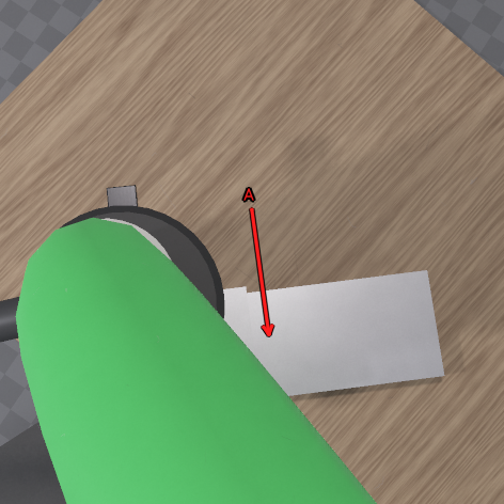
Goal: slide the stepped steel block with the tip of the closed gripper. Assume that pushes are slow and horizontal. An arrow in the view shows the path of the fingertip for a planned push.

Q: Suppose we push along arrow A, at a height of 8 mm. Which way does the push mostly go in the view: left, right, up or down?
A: down

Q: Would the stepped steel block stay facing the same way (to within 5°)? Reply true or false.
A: true
